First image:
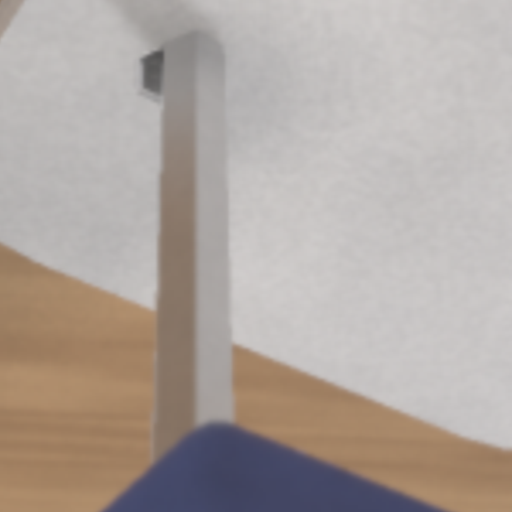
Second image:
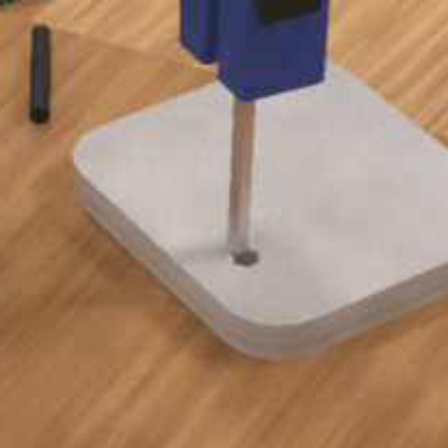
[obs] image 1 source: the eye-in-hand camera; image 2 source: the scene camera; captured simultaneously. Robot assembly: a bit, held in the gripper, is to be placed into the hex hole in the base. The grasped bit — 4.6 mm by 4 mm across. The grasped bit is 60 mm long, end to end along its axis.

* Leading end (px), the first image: [193, 53]
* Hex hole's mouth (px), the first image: [174, 77]
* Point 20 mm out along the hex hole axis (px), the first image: [146, 300]
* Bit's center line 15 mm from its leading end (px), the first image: [192, 214]
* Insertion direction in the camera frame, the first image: [0.02, -0.61, 0.79]
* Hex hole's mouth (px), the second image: [245, 257]
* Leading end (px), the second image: [237, 248]
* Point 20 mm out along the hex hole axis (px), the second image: [246, 169]
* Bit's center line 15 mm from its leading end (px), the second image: [240, 180]
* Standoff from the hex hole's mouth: 0.3 mm
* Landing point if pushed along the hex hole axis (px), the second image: [237, 249]
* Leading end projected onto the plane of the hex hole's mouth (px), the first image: [193, 51]
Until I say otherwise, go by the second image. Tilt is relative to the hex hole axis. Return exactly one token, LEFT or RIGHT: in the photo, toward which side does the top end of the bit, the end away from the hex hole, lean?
RIGHT
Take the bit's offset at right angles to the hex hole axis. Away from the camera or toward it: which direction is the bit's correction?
Toward the camera.
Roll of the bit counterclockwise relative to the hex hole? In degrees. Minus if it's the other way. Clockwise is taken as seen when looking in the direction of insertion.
-5
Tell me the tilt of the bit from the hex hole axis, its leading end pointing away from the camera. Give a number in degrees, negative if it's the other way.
-4
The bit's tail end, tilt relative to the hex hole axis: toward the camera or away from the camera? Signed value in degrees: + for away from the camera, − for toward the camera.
+4
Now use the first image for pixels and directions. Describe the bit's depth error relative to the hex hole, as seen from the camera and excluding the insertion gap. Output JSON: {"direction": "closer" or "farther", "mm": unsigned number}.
{"direction": "closer", "mm": 2.5}
